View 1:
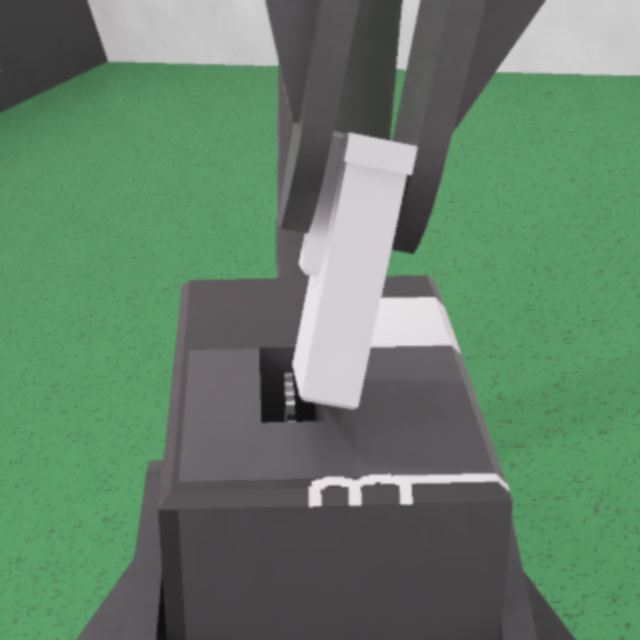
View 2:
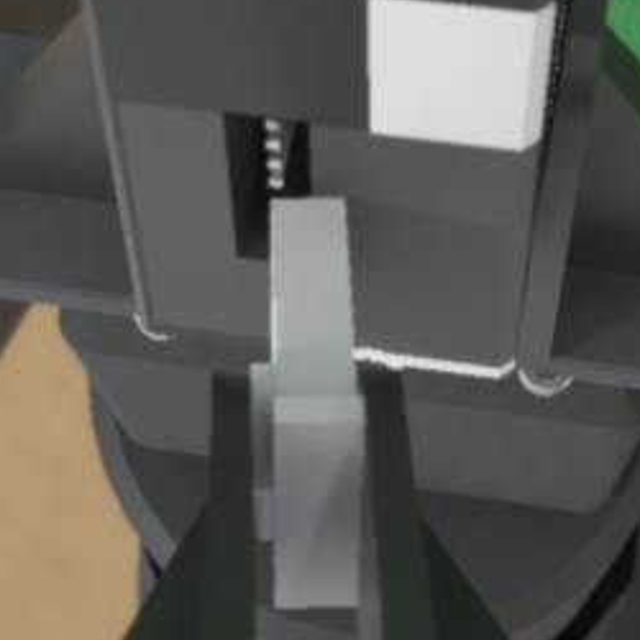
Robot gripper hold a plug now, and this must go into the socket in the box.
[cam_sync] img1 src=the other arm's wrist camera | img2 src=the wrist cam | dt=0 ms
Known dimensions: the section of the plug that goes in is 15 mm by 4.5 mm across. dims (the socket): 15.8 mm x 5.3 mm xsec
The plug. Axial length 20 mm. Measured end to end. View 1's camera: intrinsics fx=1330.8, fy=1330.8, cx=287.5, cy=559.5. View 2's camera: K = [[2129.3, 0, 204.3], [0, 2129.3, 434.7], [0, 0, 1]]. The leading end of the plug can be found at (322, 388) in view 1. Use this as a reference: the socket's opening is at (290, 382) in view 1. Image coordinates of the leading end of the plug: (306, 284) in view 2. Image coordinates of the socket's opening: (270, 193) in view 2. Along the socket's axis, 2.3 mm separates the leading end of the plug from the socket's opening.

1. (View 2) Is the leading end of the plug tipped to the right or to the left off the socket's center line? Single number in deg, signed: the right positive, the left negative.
-9.6
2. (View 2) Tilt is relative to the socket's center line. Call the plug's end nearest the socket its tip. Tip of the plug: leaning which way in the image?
Left
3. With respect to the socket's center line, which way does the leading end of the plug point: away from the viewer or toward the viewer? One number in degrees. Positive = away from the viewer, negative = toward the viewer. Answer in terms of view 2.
16.0
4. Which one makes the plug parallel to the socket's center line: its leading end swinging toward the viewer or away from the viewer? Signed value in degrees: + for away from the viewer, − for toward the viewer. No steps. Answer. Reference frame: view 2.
-16.0
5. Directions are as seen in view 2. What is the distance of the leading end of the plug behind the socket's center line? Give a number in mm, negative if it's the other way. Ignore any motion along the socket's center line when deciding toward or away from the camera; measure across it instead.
5.9
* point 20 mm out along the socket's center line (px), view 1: (287, 151)
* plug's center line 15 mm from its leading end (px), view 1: (359, 203)
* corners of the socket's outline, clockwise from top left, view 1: (258, 347), (315, 346), (325, 421), (261, 422)
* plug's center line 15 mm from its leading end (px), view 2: (314, 456)
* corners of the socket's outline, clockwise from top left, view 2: (221, 111), (309, 121), (315, 268), (236, 257)
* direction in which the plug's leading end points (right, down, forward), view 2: [0.00, -0.73, 0.68]
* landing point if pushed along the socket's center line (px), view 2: (313, 254)
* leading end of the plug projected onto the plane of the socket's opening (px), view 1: (322, 413)
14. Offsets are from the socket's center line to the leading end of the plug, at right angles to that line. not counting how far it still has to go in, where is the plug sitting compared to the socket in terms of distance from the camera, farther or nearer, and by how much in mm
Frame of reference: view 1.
nearer, 6.2 mm
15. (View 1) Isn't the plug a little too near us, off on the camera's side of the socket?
Yes
